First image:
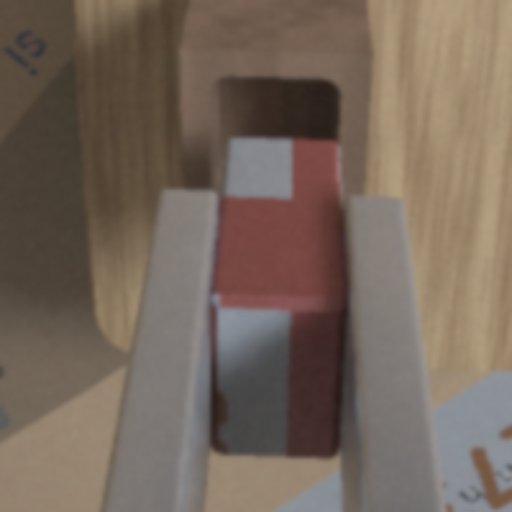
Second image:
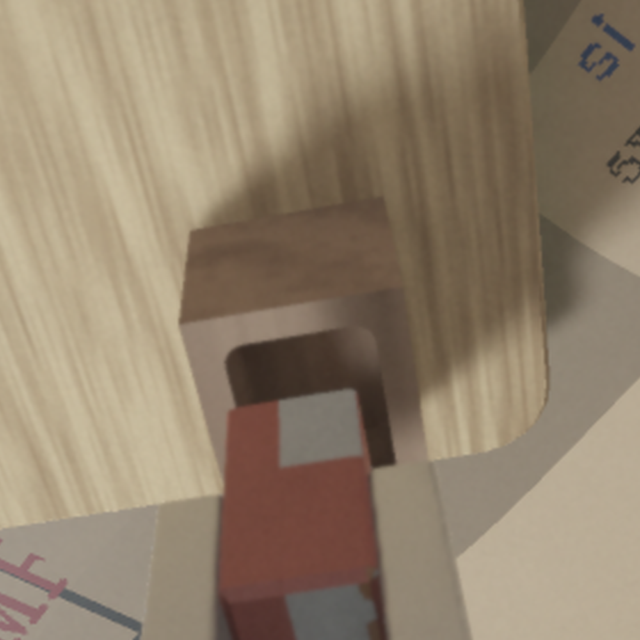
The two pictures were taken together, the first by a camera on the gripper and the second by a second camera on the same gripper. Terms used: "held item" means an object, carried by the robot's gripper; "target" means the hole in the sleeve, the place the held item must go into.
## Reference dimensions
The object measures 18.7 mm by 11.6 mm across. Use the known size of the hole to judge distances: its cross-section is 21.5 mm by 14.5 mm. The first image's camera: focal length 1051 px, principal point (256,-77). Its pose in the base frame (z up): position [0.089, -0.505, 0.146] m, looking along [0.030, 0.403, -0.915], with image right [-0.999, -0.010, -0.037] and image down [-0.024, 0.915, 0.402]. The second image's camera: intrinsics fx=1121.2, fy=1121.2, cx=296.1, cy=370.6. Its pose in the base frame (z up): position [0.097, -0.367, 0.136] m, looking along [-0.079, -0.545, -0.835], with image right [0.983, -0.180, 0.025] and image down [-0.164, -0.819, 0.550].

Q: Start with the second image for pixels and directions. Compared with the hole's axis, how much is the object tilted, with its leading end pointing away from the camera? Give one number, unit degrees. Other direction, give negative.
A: 0

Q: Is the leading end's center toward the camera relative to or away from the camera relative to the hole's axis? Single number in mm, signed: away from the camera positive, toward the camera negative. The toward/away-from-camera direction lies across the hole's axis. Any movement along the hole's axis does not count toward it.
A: 0

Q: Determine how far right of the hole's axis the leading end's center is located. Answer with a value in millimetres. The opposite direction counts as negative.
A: -1

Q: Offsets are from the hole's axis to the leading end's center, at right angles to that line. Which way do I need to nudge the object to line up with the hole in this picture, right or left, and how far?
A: Right, 1 mm

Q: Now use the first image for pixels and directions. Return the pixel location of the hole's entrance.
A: (274,158)

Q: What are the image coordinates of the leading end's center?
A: (280,207)

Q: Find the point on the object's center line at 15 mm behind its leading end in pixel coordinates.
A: (278,312)

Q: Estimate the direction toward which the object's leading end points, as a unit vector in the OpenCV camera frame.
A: [0.04, -0.40, 0.91]

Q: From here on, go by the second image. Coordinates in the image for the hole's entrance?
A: (315,426)

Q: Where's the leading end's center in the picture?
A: (308,475)

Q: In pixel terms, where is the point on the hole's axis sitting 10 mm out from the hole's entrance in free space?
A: (319,491)

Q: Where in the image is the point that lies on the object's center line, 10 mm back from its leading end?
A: (312,549)

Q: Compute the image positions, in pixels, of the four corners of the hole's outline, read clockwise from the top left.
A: (219,348), (372,322), (402,498), (264,519)

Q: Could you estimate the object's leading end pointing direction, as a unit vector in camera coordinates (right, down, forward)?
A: [-0.02, -0.55, 0.83]

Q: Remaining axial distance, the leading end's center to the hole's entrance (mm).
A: 8 mm

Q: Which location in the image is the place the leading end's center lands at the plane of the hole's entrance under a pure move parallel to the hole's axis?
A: (305,424)

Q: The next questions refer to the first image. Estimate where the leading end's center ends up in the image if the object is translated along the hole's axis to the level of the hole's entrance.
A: (281,162)
